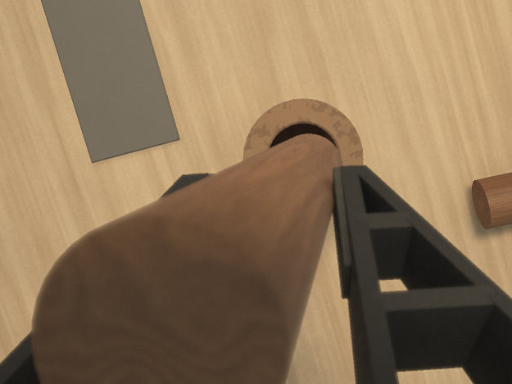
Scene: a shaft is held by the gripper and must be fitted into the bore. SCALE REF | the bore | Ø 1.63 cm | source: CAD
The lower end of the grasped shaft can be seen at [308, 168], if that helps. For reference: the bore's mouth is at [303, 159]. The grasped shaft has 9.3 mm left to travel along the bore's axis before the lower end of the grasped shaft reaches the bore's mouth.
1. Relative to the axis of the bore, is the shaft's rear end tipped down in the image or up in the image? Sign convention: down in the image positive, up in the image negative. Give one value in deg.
0
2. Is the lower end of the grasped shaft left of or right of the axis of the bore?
Right
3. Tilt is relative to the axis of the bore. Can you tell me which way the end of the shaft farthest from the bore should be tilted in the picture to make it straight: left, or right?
Right
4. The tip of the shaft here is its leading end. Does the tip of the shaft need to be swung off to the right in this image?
No.
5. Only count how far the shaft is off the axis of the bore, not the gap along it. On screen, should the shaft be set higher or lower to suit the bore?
higher
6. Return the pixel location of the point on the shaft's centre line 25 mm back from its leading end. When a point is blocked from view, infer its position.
[295, 184]
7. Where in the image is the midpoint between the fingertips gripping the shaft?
[276, 189]
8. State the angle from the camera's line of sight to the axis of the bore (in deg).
6
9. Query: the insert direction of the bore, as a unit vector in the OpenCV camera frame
[-0.05, -0.11, 0.99]
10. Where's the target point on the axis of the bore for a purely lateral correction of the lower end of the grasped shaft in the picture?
[304, 163]
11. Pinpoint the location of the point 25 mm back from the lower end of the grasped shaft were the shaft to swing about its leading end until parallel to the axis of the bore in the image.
[314, 185]
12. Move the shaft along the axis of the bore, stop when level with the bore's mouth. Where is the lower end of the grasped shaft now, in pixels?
[307, 163]
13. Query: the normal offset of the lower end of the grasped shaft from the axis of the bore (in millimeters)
1.3
